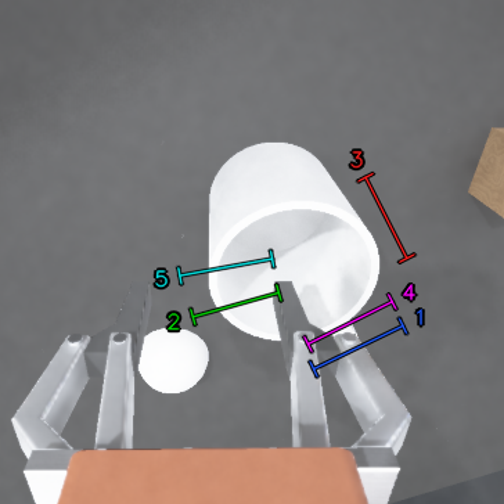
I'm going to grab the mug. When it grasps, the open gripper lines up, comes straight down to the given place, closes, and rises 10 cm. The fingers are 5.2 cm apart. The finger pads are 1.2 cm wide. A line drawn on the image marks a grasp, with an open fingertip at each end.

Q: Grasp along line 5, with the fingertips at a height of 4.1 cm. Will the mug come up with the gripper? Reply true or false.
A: true
